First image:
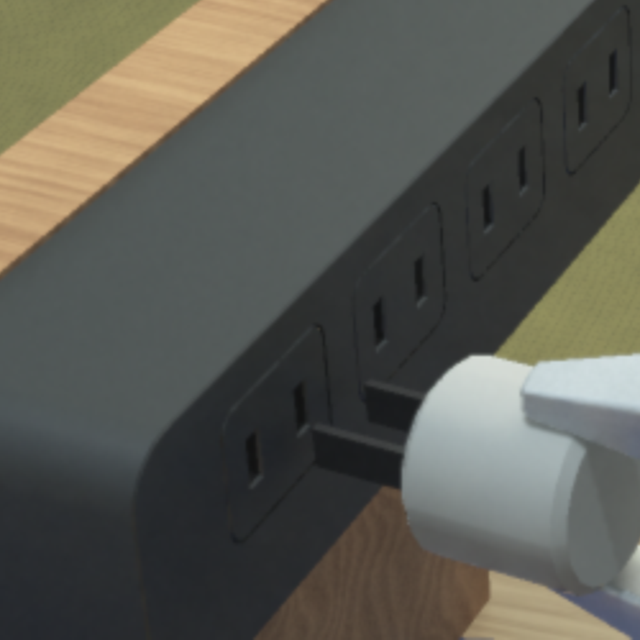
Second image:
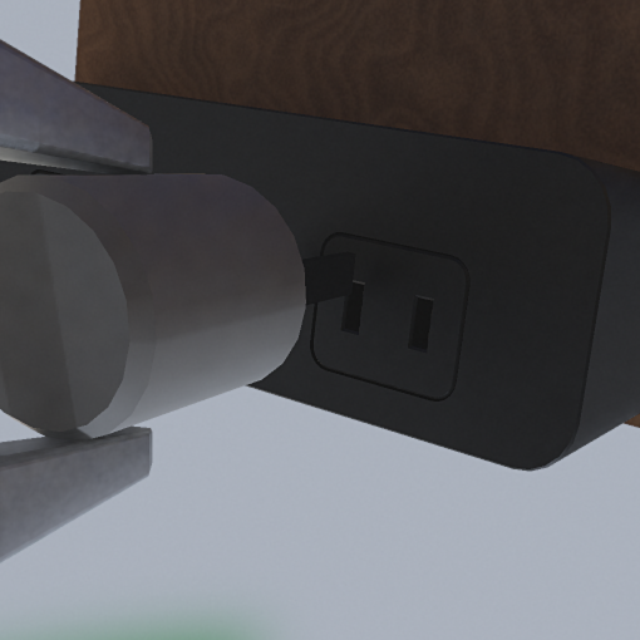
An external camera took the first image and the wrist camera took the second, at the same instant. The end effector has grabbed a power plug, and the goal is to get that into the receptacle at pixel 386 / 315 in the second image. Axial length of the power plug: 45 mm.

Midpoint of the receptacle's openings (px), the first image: (278, 432)
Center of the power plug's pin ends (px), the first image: (341, 422)
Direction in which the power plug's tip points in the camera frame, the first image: [-0.87, -0.15, 0.47]
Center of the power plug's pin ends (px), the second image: (315, 264)
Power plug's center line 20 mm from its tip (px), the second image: (218, 281)
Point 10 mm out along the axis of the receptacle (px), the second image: (341, 321)
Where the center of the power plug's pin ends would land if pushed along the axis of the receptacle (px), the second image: (326, 263)
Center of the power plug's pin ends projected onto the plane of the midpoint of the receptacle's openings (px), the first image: (326, 418)

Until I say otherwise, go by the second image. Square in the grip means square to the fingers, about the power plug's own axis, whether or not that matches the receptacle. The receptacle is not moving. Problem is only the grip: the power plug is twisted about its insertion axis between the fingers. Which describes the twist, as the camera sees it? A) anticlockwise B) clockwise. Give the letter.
B

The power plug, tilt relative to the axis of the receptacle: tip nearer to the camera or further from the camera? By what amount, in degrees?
4° further

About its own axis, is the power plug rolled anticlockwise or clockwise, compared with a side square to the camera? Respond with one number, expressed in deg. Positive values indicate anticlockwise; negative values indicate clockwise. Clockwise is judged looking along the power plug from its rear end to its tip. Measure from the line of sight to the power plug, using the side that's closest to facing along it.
-20

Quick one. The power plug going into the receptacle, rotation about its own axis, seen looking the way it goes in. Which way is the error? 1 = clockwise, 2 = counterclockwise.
1

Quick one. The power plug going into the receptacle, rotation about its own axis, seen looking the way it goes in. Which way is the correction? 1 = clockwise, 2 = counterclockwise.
2

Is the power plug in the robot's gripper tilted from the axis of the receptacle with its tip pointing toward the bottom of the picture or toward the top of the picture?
Up

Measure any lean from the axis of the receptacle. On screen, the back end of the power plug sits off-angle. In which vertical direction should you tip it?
Up

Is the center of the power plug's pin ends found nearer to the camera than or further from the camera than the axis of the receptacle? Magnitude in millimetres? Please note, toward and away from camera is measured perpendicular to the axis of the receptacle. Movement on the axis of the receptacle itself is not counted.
10.4 mm further

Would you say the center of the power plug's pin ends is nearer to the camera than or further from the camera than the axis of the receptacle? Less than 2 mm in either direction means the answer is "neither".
Further

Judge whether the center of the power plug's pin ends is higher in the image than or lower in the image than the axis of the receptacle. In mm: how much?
8.7 mm higher
